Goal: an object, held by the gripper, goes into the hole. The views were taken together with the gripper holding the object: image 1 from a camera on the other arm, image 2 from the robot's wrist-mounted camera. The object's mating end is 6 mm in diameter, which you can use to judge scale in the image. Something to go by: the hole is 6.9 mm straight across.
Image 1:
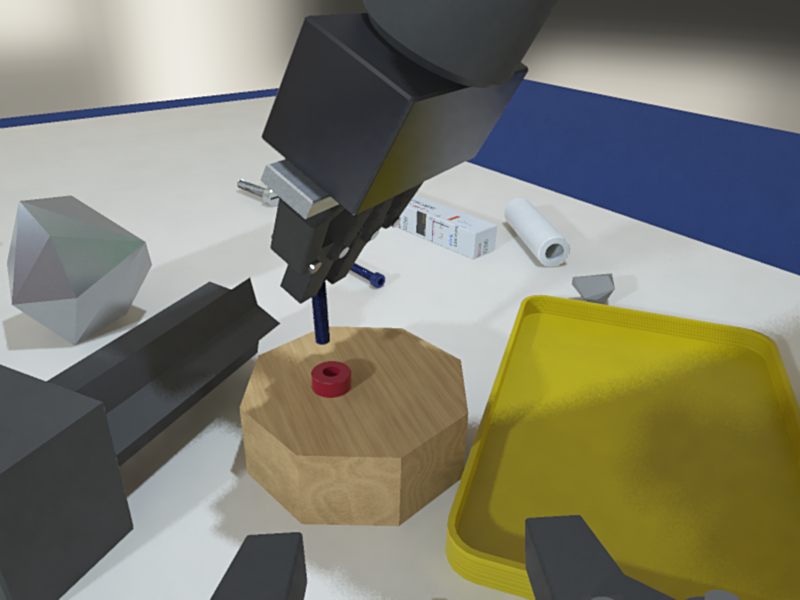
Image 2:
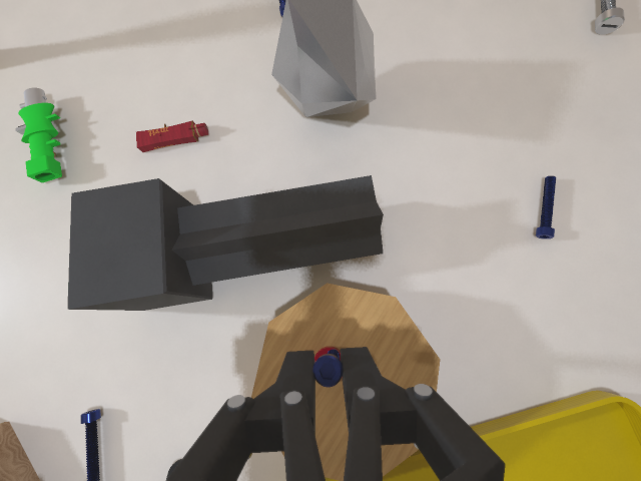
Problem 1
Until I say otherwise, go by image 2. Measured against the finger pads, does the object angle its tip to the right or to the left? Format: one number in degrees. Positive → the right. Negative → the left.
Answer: +4
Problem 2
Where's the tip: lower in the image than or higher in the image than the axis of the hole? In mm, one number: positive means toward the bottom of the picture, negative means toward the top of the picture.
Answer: -5
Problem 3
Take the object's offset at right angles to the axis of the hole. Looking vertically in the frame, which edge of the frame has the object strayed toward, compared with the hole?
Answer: The top edge
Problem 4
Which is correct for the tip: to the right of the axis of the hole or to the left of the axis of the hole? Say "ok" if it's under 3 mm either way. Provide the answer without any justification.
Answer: ok
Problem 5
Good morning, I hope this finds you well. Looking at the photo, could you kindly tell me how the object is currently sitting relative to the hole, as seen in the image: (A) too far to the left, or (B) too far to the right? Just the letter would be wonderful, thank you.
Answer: B
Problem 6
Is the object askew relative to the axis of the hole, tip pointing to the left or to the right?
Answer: right
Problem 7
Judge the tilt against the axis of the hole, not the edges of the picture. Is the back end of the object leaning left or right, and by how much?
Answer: Left, 2°
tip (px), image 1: [322, 341]
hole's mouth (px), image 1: [331, 371]
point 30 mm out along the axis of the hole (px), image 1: [329, 304]
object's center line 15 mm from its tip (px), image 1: [320, 307]
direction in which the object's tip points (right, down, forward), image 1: [0.01, 0.87, 0.50]
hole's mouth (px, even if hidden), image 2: [329, 365]
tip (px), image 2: [333, 356]
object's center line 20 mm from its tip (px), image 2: [331, 362]
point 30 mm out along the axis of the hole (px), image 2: [328, 378]
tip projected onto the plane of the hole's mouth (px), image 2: [333, 352]
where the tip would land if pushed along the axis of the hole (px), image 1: [323, 364]
